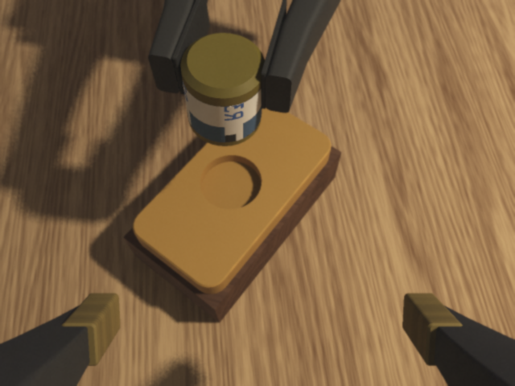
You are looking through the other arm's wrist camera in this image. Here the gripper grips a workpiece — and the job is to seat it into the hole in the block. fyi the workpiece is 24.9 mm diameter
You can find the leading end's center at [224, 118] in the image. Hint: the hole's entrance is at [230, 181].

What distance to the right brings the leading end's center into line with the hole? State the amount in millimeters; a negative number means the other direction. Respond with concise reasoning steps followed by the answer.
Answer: Leading end at [224, 118], hole at [230, 181]
Gap along the axis ≈ 43.3 mm
Pushed straight in, it lands at [232, 179]
Its miss has a component of 1.4 px to the right
Scale that way ≈ 2.37 px/mm
Offset = 1.4 / 2.37 = 0.6 mm
So: -0.6
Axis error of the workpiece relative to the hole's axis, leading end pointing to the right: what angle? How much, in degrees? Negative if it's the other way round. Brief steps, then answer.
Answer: Leading end at [224, 118]
20 mm back along its center line: [223, 80]
If it were straight, that would be at [220, 80]
The difference has a component of 3.2 px to the right
At about 3.25 px/mm, that's 3.2 / 3.25 = 1.0 mm
Its tail end leans asin(1.0 / 20) = 3° that way, so its leading end points to the left
So: -3
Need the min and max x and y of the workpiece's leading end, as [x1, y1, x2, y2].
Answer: [194, 94, 255, 144]
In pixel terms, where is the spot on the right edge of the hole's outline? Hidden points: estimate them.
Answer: [261, 177]
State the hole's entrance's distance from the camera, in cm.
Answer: 20.7 cm
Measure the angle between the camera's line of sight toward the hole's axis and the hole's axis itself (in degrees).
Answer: 29°
